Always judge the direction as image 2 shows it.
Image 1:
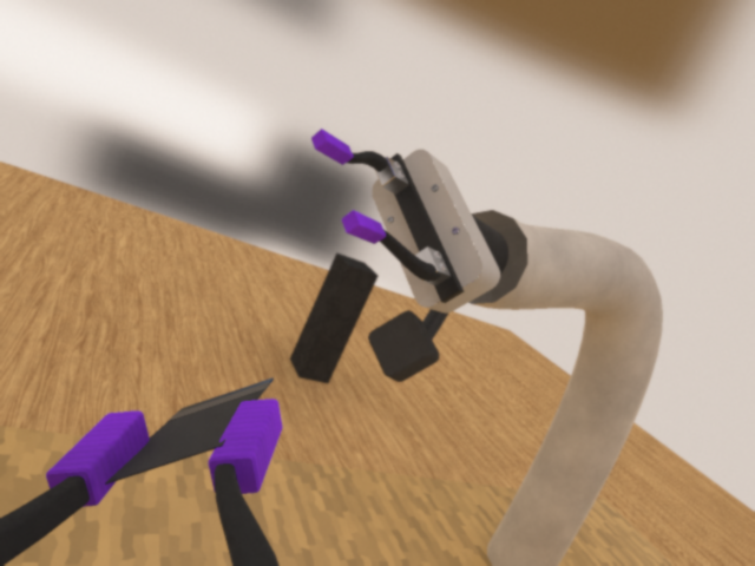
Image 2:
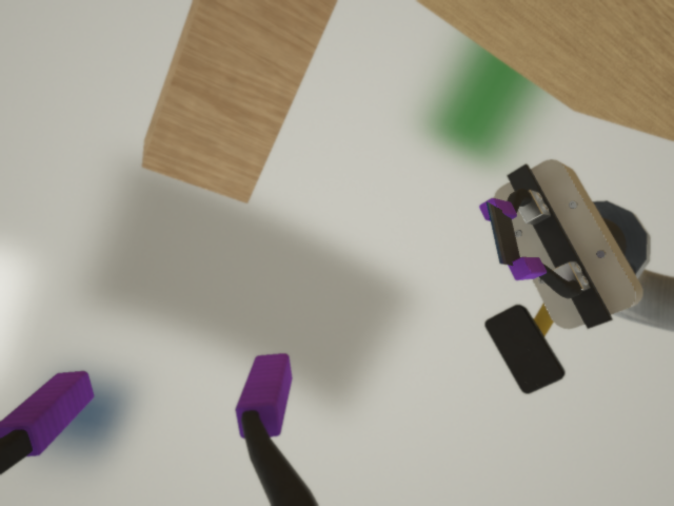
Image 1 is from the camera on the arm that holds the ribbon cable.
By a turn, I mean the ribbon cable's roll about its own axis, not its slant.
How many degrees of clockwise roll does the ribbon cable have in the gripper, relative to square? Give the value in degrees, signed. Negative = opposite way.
14
